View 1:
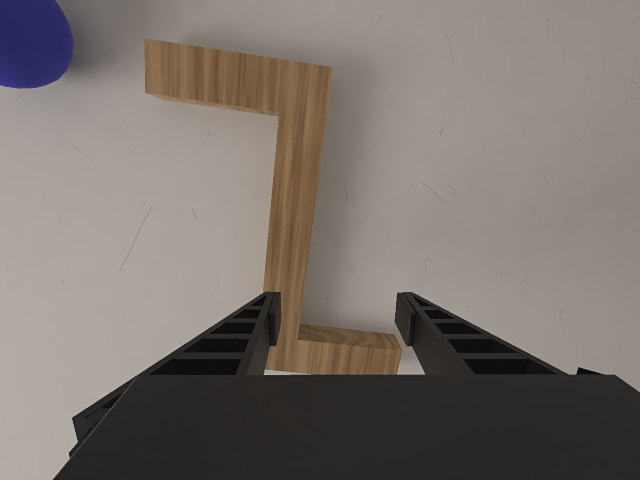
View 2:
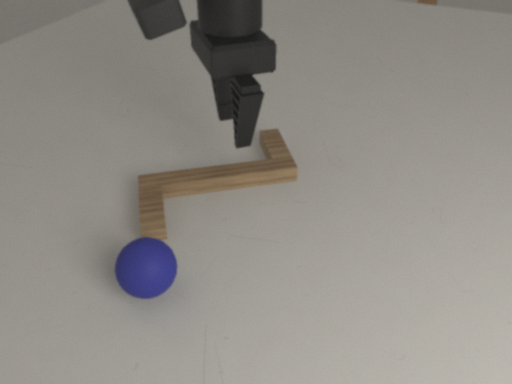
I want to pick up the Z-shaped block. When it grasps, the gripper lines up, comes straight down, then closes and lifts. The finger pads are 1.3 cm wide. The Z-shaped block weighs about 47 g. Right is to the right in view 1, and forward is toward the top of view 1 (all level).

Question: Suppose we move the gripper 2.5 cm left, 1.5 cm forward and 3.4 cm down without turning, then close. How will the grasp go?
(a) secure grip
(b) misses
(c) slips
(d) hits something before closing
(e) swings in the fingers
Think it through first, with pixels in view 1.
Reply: Open fingertips: [237, 247] and [330, 247]
Their height above the table: 0.7 cm
Way in: clear.
The fingers overlap it by 0.8 cm from their tips.
Width at the pads: 2.0 cm
Once gripped, the pads press on it about 5° from head-on.
Weight: about 47 g
Center of mass: [290, 233], 0.8 cm horizontally from the middle of where it's gripped
The pads can hold that.
Answer: a
